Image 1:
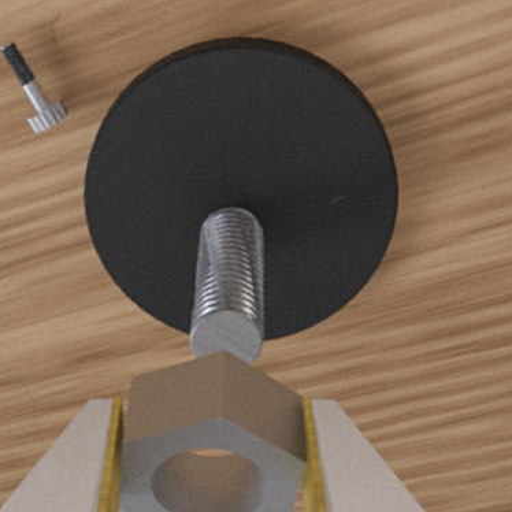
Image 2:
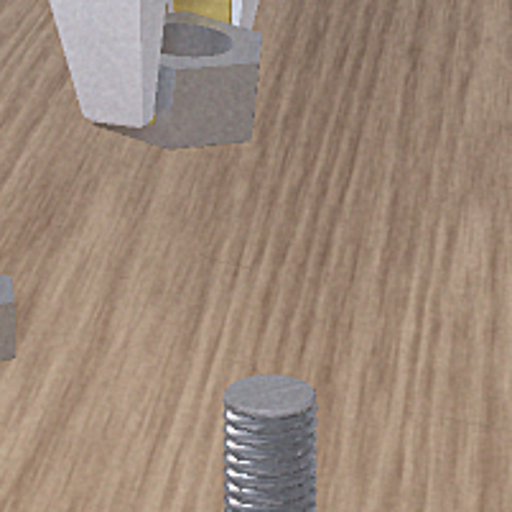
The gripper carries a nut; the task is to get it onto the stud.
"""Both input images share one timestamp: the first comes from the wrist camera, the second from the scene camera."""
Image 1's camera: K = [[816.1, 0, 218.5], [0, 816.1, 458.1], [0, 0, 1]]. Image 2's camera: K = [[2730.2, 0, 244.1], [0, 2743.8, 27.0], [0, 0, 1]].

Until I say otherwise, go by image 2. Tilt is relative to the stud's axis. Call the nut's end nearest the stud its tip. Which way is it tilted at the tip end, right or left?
left
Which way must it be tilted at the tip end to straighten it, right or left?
right
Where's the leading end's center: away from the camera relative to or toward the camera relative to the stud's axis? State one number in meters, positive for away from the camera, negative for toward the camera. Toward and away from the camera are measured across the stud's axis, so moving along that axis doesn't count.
0.0065
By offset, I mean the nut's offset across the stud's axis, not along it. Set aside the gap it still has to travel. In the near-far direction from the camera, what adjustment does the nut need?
Move it nearer the camera.
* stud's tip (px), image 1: (226, 343)
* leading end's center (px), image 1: (212, 420)
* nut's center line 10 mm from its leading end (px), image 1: (210, 468)
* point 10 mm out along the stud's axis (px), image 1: (225, 371)
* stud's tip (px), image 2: (270, 392)
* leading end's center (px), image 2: (174, 118)
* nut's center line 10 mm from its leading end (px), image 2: (180, 60)
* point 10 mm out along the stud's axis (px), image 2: (270, 335)
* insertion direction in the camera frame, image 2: [0.00, 0.96, 0.28]
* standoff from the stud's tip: 0.0452 m
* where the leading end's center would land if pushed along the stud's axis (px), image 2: (177, 376)
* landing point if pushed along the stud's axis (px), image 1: (222, 272)
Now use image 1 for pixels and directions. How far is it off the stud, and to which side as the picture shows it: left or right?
1.7 mm to the left
